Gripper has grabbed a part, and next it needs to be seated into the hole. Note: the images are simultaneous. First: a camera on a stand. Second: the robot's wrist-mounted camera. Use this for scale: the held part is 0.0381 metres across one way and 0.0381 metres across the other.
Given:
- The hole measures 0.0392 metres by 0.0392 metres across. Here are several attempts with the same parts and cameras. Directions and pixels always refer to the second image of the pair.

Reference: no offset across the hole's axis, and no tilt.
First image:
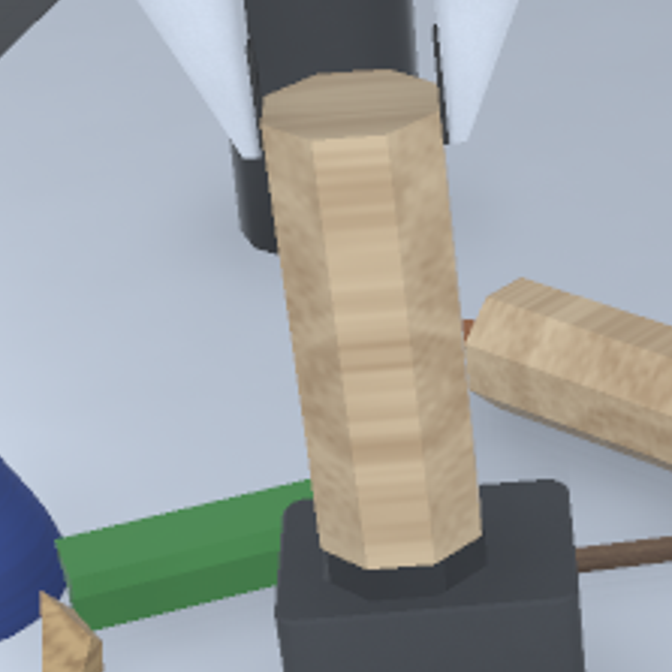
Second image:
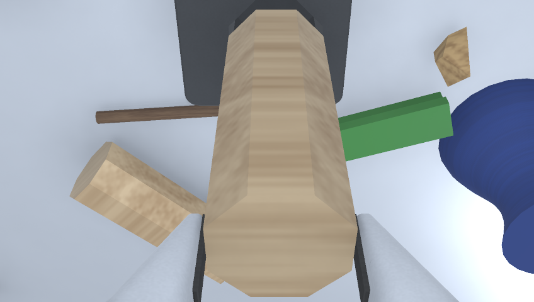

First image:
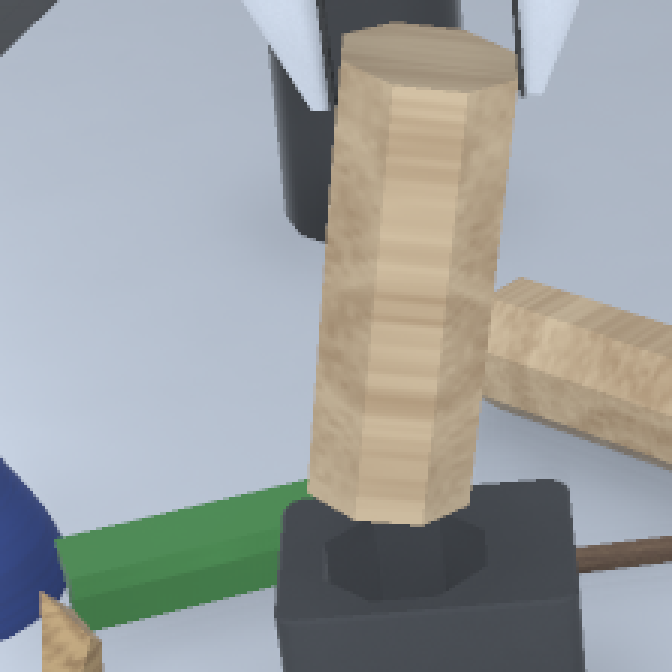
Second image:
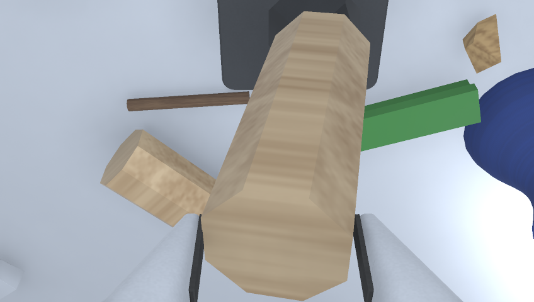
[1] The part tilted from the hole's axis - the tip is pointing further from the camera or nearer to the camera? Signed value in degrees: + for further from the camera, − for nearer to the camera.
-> +2
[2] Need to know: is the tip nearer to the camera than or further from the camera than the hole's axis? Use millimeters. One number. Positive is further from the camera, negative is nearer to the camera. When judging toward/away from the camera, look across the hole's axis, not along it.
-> +4.5

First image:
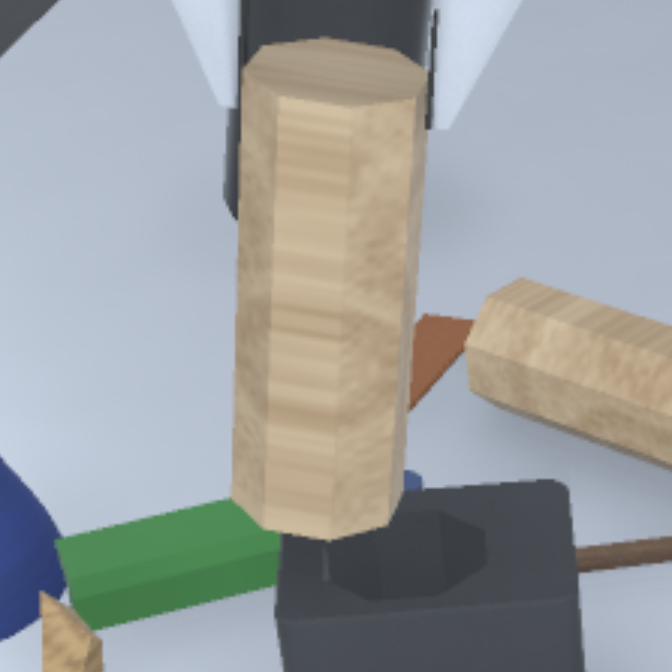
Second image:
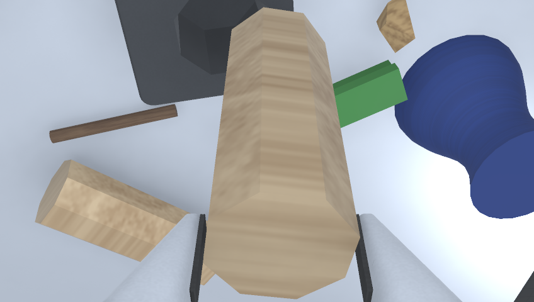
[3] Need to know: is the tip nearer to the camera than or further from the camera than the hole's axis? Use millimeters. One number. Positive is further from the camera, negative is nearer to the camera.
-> +9.2

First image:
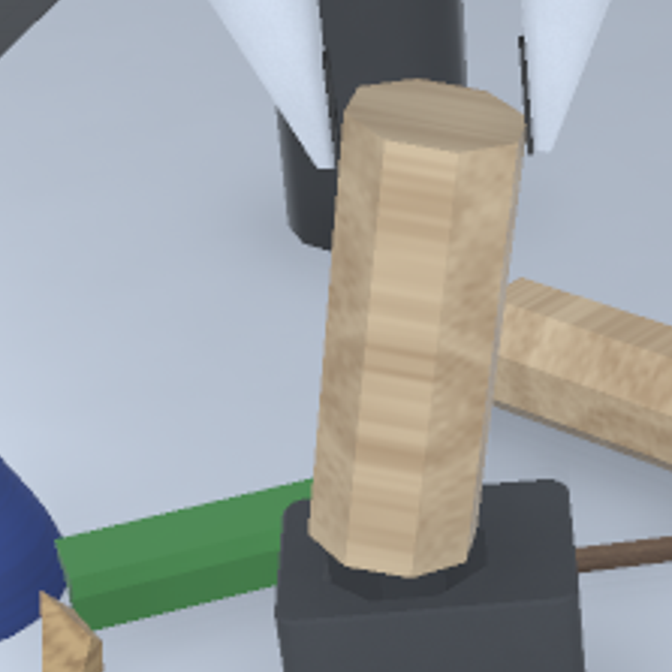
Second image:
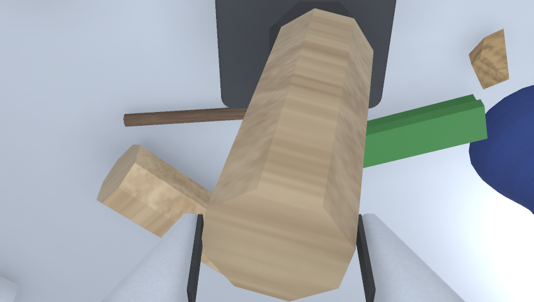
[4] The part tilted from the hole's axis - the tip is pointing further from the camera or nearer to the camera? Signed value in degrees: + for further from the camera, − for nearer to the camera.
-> +2
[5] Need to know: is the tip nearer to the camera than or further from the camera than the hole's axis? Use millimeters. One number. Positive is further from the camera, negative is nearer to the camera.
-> +1.5

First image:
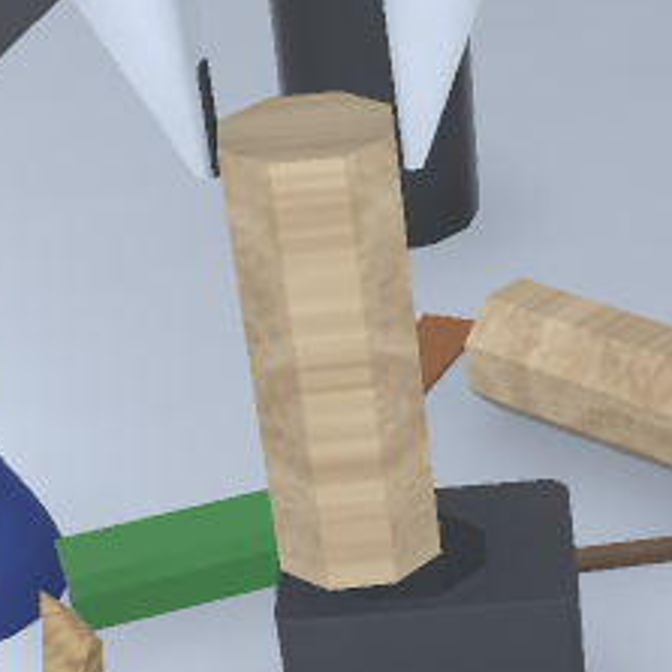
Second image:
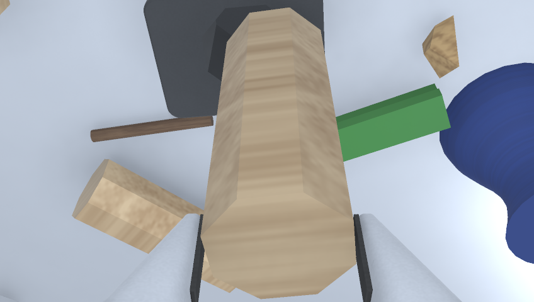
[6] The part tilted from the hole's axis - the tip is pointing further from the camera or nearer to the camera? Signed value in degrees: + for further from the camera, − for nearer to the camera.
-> 0
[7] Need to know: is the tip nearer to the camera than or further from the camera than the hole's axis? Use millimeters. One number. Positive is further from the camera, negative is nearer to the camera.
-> -1.0
